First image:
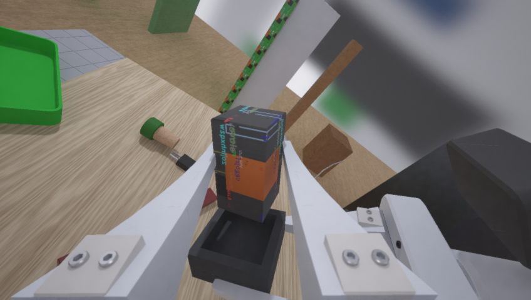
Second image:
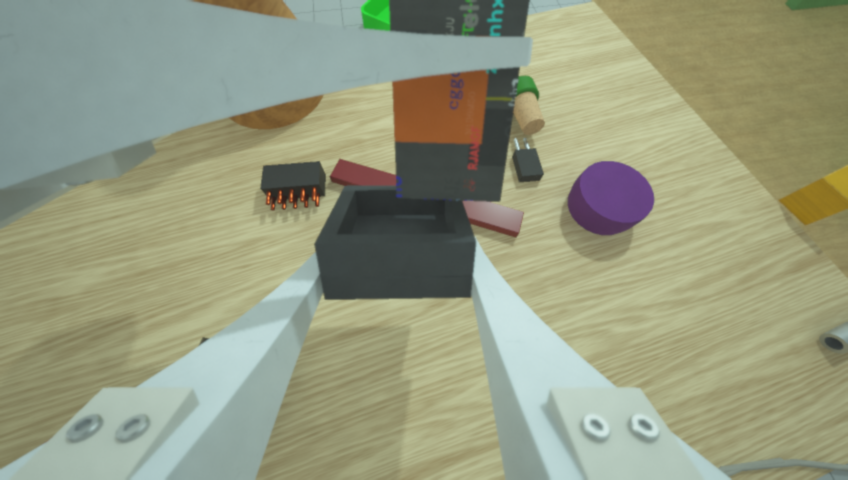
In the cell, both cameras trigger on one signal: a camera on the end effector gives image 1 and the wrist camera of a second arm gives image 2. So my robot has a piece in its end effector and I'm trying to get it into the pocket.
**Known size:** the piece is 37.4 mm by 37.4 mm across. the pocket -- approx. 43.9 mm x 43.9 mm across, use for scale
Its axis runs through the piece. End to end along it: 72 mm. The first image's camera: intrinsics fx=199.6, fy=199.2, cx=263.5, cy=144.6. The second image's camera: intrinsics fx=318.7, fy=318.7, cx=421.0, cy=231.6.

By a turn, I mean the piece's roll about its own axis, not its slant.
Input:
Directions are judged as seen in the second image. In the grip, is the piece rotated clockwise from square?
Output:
Yes
